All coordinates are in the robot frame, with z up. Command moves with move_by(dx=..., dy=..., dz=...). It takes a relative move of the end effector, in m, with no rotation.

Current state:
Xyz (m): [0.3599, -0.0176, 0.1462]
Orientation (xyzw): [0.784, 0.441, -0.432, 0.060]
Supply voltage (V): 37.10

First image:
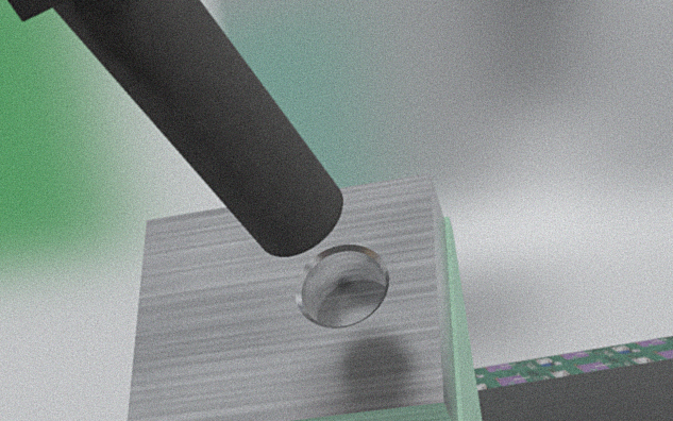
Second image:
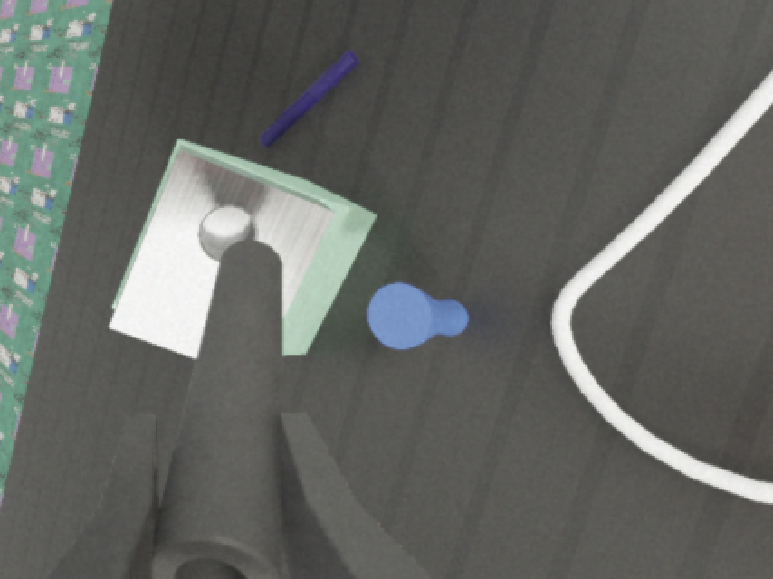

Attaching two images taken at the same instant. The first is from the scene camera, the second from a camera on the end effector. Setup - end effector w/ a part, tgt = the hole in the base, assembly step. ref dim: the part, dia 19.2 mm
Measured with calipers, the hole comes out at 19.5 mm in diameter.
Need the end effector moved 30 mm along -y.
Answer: move_by(dx=0.0000, dy=-0.0300, dz=0.0000)
